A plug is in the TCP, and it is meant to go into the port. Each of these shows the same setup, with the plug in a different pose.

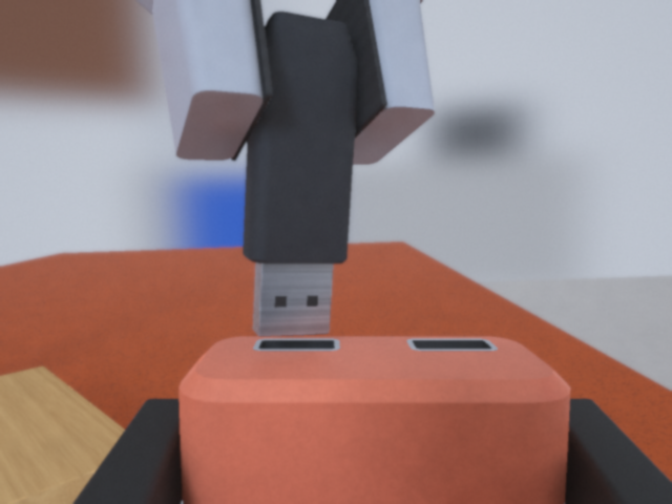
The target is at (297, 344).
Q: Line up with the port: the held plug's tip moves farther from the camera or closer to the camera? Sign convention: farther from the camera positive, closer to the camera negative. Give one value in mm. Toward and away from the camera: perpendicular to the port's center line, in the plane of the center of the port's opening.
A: +3

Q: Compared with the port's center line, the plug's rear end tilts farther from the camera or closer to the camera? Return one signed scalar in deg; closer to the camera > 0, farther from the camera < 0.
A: +1

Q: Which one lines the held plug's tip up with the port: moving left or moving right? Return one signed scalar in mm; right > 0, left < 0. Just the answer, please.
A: +1

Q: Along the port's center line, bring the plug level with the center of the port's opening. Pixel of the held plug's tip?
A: (291, 349)

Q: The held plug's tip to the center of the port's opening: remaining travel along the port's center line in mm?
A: 3 mm

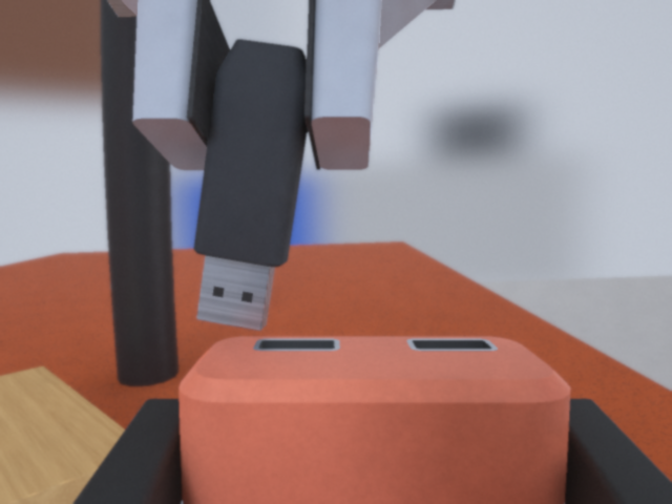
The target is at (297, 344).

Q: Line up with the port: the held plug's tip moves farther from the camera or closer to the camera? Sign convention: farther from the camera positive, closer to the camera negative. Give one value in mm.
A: -8

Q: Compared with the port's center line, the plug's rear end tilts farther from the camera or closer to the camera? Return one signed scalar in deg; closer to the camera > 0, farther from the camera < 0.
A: +1

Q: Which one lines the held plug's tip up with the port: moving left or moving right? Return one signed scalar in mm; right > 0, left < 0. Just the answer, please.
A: +11

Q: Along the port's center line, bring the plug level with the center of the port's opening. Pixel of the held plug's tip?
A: (232, 334)

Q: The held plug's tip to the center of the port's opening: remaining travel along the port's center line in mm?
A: 2 mm

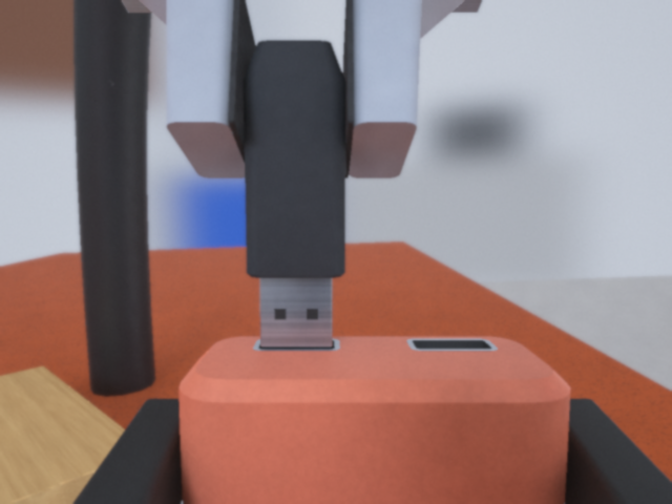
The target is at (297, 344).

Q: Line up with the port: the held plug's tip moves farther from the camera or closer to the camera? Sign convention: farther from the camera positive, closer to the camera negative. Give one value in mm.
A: 0

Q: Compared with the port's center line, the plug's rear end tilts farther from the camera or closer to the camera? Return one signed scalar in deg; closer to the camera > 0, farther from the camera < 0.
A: 0

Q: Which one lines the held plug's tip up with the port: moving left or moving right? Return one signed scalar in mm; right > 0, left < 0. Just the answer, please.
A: 0

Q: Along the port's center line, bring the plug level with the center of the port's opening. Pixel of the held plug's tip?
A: (297, 344)

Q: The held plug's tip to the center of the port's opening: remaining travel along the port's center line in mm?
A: 0 mm

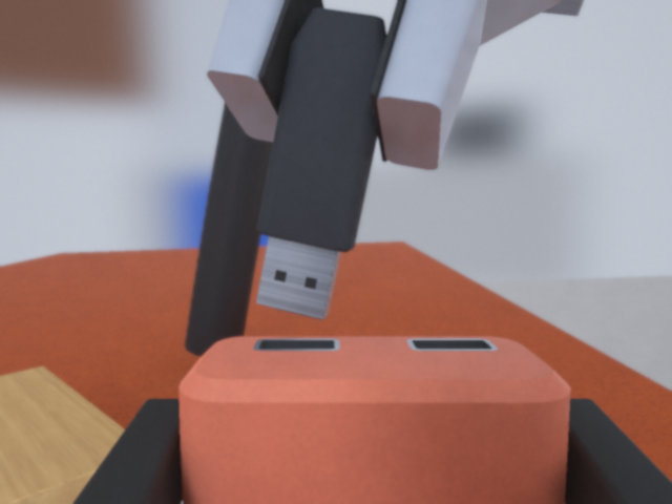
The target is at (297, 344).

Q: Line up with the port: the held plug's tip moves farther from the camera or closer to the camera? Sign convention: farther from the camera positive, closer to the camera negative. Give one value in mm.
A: -2

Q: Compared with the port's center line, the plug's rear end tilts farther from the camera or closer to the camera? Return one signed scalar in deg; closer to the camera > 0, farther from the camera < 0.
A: +1

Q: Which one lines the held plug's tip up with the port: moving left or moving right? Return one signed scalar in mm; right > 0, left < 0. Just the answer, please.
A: +1

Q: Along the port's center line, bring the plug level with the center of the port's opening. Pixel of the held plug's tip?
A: (292, 342)

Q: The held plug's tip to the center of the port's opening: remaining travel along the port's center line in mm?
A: 6 mm

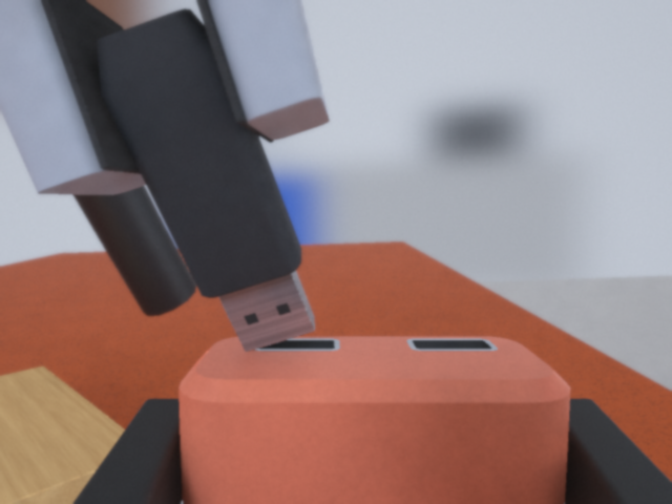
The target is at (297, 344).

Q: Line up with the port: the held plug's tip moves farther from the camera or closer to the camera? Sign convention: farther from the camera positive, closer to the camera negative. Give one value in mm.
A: +3

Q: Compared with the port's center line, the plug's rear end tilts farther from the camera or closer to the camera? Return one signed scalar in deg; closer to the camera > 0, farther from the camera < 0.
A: +18

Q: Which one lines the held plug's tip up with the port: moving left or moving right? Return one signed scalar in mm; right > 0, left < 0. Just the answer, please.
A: +3

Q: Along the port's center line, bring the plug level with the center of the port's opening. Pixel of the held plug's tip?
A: (280, 349)

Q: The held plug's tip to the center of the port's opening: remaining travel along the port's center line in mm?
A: 3 mm

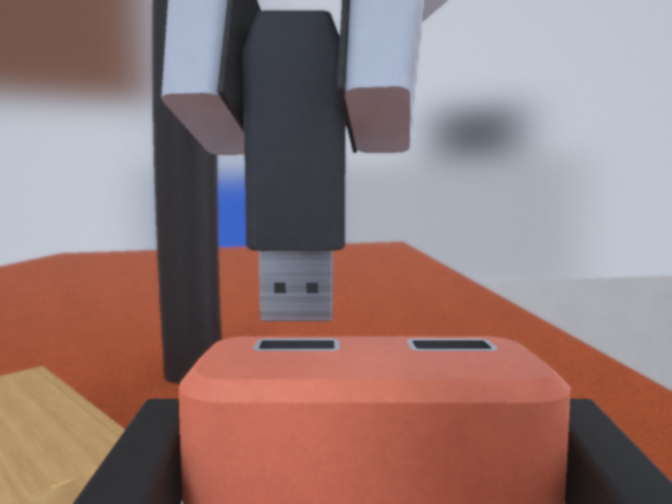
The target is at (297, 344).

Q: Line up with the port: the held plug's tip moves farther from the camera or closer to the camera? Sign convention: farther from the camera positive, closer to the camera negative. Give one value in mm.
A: 0

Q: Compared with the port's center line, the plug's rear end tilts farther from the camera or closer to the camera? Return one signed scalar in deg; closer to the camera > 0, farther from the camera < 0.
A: 0

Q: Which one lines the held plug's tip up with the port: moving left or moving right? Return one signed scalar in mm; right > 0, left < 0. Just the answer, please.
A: 0

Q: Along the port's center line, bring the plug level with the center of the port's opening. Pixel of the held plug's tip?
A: (297, 344)

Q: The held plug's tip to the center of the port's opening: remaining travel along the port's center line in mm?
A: 5 mm

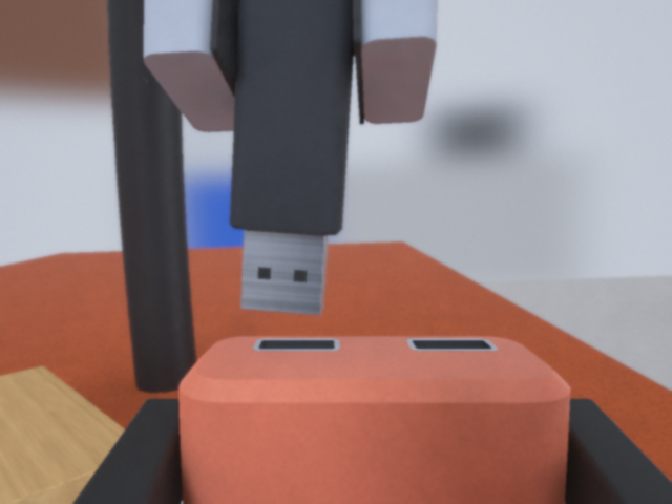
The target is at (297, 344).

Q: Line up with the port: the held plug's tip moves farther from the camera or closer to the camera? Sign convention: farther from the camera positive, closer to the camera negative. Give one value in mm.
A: +9

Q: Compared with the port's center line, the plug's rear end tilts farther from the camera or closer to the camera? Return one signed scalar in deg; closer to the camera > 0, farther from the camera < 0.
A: 0

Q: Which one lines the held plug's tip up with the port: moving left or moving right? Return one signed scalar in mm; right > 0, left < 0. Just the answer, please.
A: +2

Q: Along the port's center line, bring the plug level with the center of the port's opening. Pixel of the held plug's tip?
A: (283, 361)

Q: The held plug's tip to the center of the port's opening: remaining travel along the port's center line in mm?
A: 8 mm

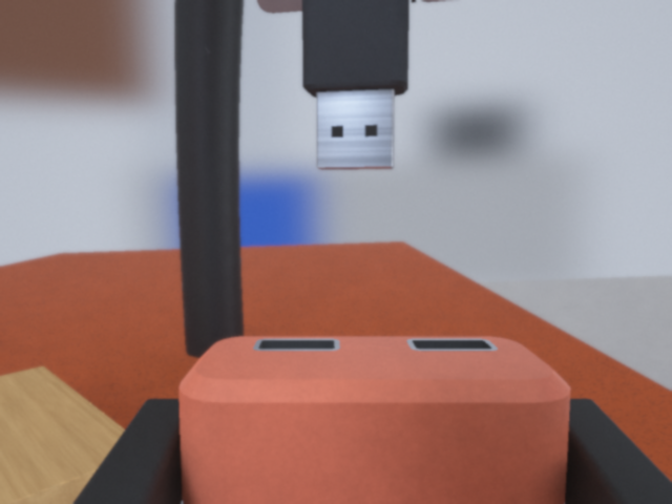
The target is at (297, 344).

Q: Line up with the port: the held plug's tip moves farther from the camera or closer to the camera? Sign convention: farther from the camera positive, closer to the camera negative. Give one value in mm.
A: +2

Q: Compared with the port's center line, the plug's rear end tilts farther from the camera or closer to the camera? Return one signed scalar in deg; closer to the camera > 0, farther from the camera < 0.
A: 0

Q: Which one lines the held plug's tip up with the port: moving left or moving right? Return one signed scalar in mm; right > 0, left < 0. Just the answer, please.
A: -10

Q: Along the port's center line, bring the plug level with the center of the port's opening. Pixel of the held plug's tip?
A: (354, 348)

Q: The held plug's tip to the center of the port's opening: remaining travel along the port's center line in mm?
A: 29 mm
